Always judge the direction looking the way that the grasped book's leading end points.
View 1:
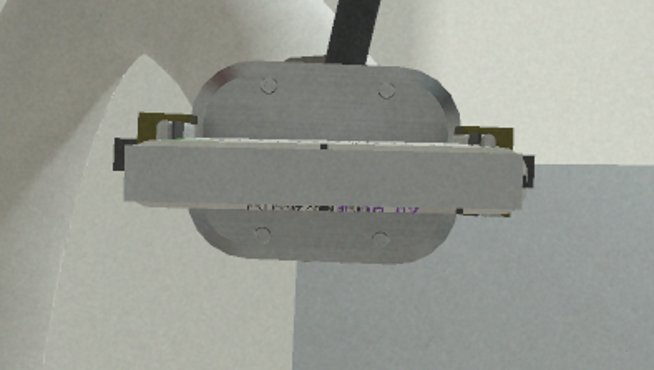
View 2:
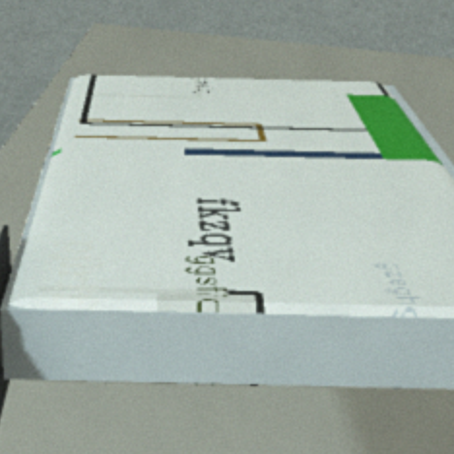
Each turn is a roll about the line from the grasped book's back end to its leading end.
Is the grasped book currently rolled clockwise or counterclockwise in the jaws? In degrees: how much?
Clockwise, 1°
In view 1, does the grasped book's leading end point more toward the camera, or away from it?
Toward
